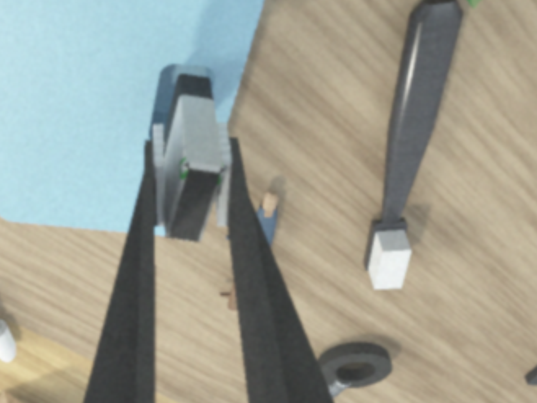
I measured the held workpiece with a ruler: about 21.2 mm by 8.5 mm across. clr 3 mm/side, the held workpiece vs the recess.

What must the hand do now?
Swing the held workpiece's tail end 8° away from the camera, pivoting on its tip. Turn it 3° counterclockwise, as seen from its tail end. Then slide it straight in.
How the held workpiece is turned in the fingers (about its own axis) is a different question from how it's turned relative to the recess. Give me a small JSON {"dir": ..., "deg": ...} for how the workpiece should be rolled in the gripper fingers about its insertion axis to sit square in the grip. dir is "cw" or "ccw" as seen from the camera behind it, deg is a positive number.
{"dir": "ccw", "deg": 12}
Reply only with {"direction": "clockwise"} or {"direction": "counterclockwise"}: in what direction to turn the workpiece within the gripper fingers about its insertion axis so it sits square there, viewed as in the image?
{"direction": "counterclockwise"}
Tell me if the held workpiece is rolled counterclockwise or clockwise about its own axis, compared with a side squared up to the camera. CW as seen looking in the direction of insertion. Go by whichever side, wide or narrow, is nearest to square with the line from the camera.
clockwise
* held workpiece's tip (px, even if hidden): (185, 109)
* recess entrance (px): (180, 107)
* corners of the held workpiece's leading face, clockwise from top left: (181, 74), (207, 78), (189, 142), (165, 138)
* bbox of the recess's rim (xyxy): [146, 62, 218, 147]
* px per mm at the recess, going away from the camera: 3.0
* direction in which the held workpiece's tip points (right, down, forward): [0.07, -0.63, 0.77]
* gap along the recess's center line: 3 mm
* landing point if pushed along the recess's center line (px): (184, 102)
